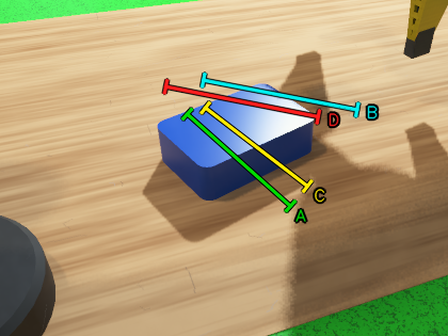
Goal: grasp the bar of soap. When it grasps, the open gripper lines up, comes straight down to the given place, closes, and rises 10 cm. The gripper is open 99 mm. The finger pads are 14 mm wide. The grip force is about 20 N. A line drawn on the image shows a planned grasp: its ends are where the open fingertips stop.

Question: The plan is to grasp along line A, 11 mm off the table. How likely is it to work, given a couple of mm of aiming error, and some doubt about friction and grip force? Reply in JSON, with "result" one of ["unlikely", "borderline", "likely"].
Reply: {"result": "likely"}
